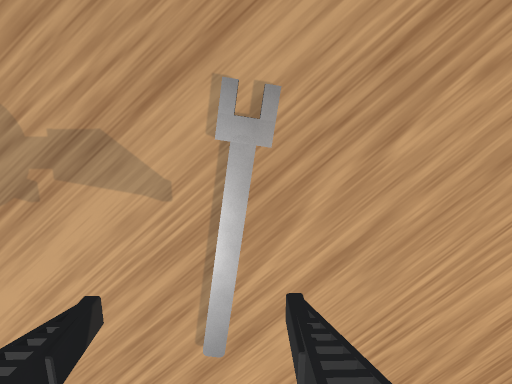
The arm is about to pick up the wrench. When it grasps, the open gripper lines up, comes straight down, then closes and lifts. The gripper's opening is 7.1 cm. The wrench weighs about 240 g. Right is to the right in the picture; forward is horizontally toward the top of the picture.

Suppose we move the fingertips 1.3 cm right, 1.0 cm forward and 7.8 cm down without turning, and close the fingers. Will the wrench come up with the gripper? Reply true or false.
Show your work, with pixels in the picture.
Open fingertips: [176, 219] and [291, 219]
Their height above the table: 1.5 cm
Way in: clear.
Between the pads: nothing. They close 0.6 cm short of it.
Answer: false
